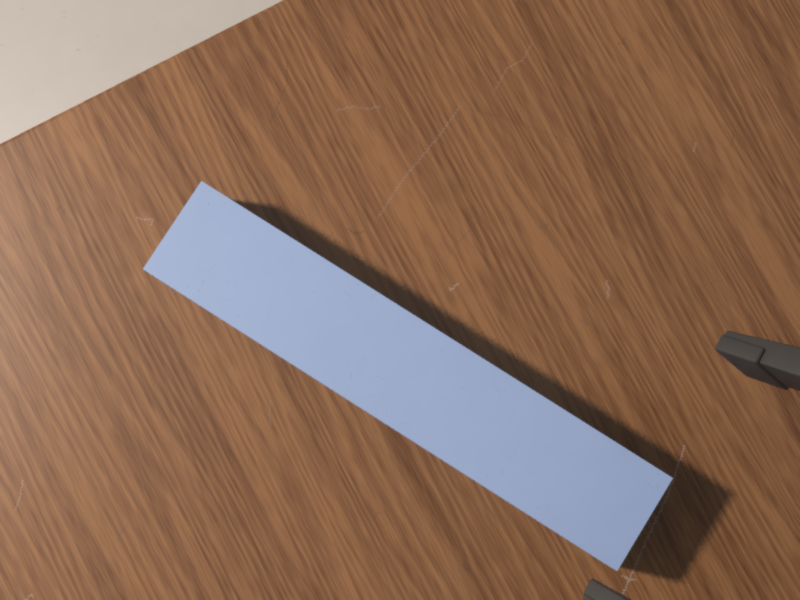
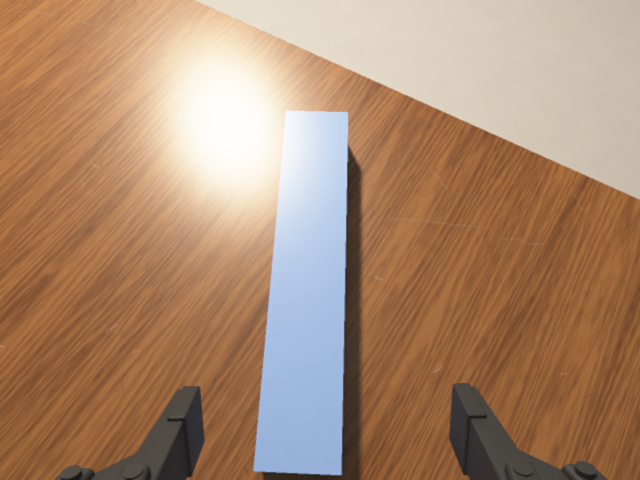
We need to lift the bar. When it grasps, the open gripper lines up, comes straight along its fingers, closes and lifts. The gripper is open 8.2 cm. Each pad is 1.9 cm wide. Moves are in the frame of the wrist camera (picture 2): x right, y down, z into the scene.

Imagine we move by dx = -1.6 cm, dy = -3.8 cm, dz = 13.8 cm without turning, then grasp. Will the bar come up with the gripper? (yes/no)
yes

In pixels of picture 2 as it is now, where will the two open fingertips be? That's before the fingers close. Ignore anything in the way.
[232, 272] and [363, 270]

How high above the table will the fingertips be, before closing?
1.1 cm

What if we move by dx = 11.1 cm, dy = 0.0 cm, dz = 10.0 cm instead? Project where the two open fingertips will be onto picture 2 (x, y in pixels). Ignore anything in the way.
[451, 345] and [603, 344]

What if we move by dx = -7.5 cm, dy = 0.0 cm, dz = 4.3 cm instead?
[51, 376] and [244, 374]
